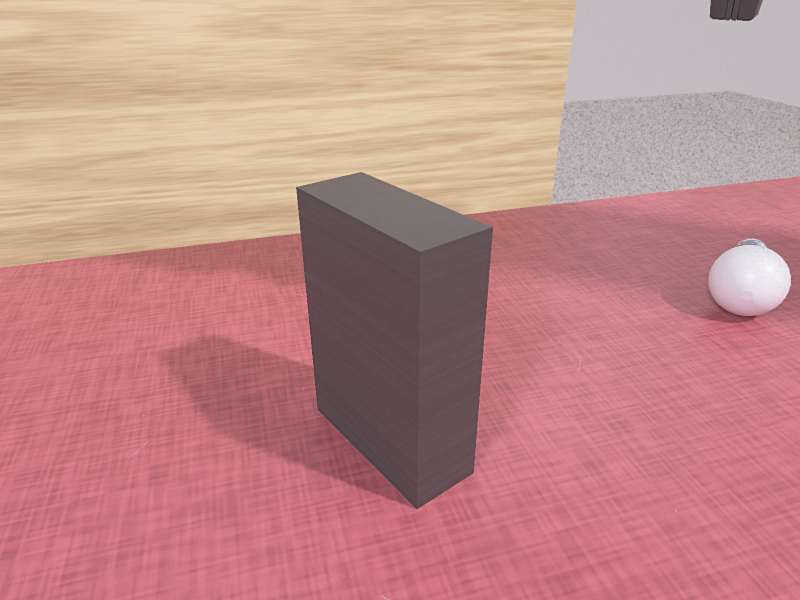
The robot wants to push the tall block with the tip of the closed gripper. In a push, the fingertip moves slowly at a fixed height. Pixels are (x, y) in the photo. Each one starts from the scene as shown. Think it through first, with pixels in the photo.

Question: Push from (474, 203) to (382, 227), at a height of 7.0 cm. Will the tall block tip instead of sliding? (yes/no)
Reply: Center of mass: (388, 335)
The push is 7.0 cm up, and the edge of the base is 1.1 cm past the center of mass.
Tipping takes table friction over about 0.2, and most tables have more.
Answer: yes

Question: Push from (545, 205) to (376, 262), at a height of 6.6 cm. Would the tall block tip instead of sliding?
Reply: Center of mass: (388, 335)
The push is 6.6 cm up, and the edge of the base is 1.1 cm past the center of mass.
Tipping takes table friction over about 0.2, and most tables have more.
Answer: Yes
